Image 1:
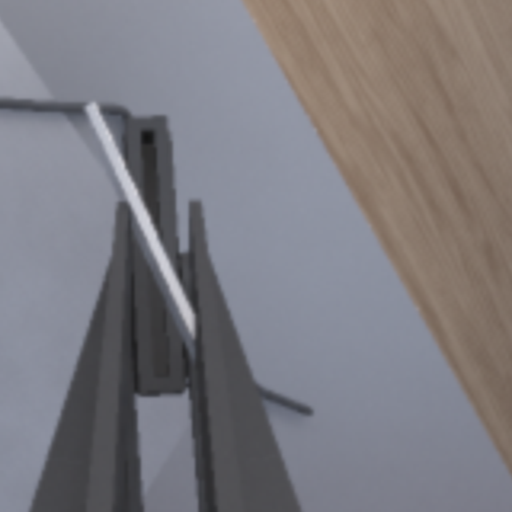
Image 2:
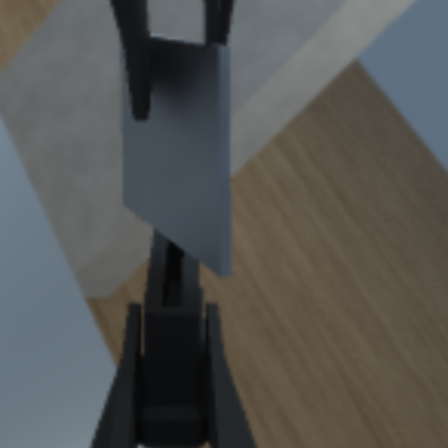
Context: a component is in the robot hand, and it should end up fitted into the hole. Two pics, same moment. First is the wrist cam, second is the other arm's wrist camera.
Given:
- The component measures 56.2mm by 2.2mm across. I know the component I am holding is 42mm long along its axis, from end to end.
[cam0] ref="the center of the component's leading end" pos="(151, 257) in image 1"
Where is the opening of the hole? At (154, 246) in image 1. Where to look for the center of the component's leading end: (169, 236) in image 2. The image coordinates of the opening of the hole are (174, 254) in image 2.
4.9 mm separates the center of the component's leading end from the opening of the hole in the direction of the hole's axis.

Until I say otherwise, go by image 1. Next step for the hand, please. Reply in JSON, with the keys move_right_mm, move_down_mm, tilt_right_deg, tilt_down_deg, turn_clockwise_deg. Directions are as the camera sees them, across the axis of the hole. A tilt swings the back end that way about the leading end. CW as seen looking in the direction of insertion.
{"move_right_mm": 0.8, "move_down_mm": -3.0, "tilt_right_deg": 1, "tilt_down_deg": 1, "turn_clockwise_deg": 22}
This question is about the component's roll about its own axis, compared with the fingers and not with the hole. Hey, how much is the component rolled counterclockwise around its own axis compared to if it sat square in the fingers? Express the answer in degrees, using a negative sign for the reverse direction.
24.7
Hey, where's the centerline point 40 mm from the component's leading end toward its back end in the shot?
(148, 232)
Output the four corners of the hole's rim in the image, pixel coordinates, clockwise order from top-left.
(140, 129), (154, 128), (169, 375), (153, 376)
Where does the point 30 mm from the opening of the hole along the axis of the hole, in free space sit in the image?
(155, 230)
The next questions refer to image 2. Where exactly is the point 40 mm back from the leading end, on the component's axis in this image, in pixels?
(167, 45)
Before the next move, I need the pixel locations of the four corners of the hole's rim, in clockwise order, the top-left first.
(169, 216), (184, 216), (182, 306), (161, 306)
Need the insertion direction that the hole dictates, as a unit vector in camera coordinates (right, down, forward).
[0.00, 0.99, 0.16]
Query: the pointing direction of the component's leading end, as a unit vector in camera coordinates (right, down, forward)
[0.01, 0.99, 0.14]
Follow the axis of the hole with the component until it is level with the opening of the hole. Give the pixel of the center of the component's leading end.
(170, 259)
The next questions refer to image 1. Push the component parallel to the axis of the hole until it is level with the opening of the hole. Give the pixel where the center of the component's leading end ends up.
(151, 259)
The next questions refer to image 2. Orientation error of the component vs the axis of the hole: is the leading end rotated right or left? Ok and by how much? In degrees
right, 0.8 degrees
